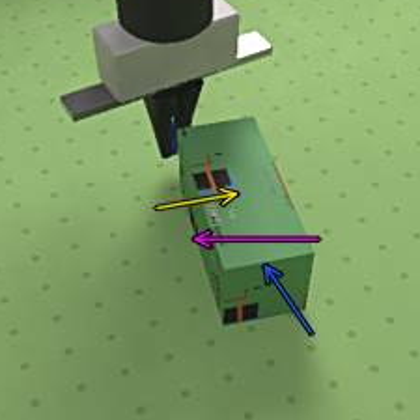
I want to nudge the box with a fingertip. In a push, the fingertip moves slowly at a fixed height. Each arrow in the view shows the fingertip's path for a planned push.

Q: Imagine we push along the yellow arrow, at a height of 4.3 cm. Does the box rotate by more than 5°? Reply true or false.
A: false
